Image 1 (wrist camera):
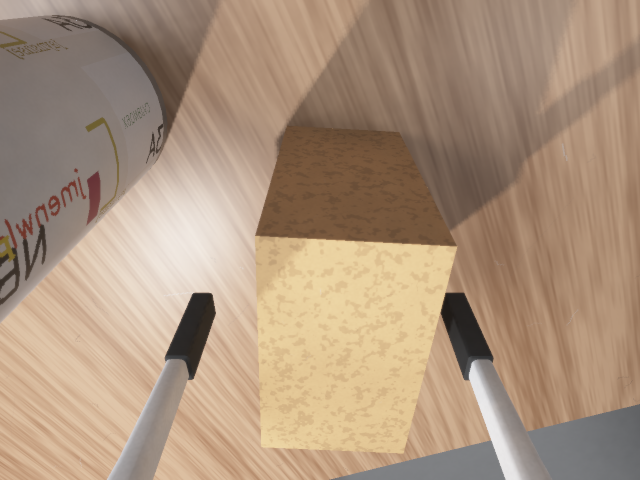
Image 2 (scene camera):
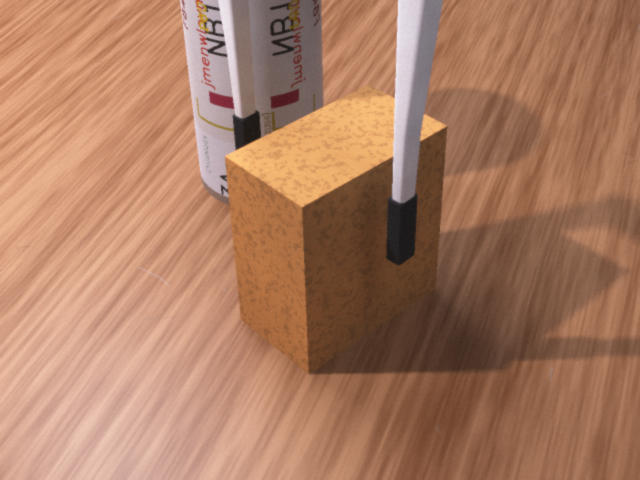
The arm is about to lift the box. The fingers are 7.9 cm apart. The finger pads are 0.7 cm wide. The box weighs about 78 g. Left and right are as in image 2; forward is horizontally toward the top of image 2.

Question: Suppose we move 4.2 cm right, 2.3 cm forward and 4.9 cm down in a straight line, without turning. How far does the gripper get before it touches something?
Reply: All the way
